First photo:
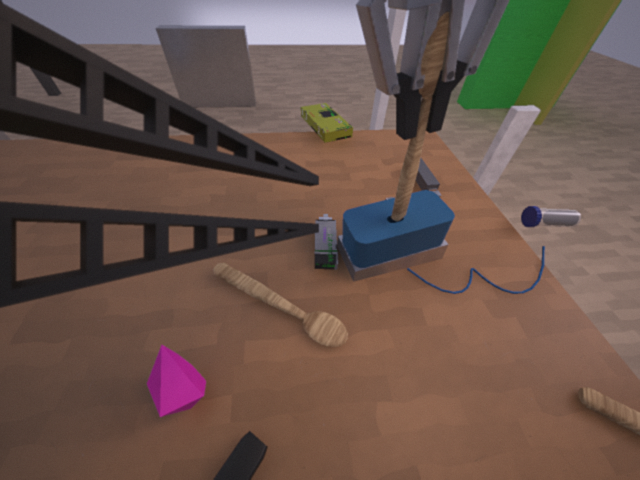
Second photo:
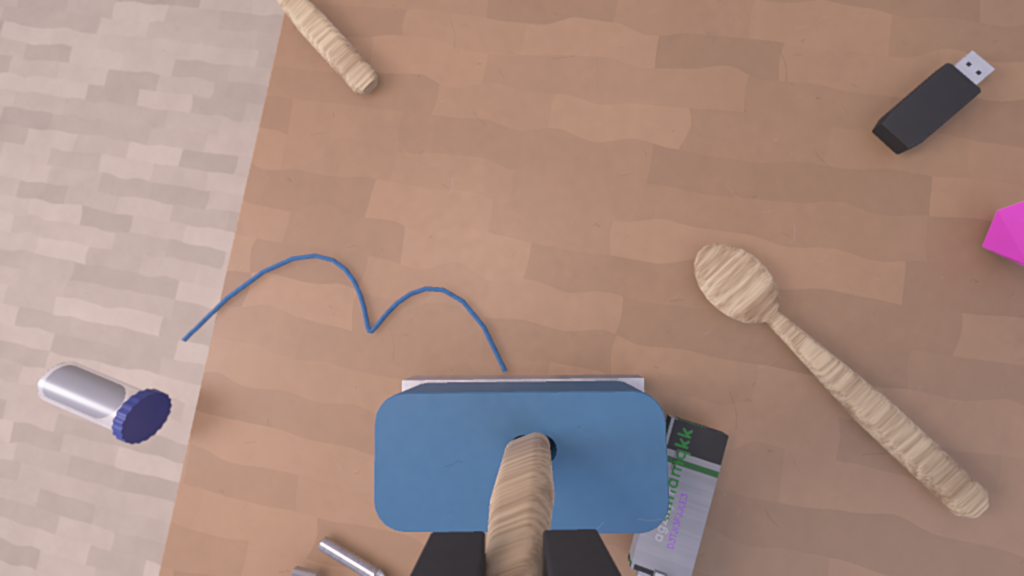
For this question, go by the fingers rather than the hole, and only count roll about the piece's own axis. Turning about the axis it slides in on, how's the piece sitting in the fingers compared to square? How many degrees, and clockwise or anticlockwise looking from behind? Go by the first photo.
20 degrees anticlockwise
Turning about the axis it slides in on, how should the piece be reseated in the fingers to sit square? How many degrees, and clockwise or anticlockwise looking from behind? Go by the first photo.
20 degrees clockwise
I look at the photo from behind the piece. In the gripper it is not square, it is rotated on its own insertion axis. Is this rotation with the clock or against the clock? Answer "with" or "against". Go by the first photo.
against
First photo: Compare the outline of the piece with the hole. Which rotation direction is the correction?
Clockwise
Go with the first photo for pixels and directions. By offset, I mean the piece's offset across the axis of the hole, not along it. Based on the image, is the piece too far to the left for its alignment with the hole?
No
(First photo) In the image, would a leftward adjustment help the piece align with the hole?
Yes
